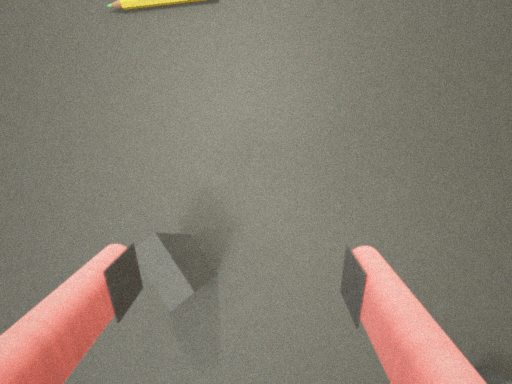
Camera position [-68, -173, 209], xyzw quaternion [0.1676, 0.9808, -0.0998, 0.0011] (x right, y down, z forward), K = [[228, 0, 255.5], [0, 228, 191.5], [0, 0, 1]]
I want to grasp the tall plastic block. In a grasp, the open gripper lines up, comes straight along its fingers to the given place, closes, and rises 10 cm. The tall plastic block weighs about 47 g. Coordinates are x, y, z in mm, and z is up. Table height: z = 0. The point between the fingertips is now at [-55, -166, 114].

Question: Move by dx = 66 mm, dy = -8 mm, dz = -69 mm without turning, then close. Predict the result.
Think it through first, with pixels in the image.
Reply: Open fingertips: [98, 274] and [214, 275]
Their height above the table: 45 mm
Way in: clear.
The fingers overlap it by 28 mm from their tips.
Width at the pads: 26 mm
Once gripped, the pads press on it head-on.
Weight: about 47 g
Center of mass: [182, 264]
The pads can hold that.
Answer: It's held firmly, and lifts cleanly.

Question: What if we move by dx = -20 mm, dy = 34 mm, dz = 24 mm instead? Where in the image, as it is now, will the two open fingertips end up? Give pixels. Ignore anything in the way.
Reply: [190, 373] and [498, 382]

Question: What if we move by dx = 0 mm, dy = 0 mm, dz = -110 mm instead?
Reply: [206, 250] and [300, 251]

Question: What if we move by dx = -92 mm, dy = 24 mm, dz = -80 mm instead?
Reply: [323, 243] and [436, 244]

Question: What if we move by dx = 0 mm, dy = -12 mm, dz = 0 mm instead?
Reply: [132, 237] and [330, 238]

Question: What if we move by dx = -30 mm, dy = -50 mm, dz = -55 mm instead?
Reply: [207, 169] and [327, 169]

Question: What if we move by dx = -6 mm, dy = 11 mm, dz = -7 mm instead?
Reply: [166, 284] and [360, 287]

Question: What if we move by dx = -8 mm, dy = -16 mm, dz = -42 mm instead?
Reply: [183, 227] and [320, 228]
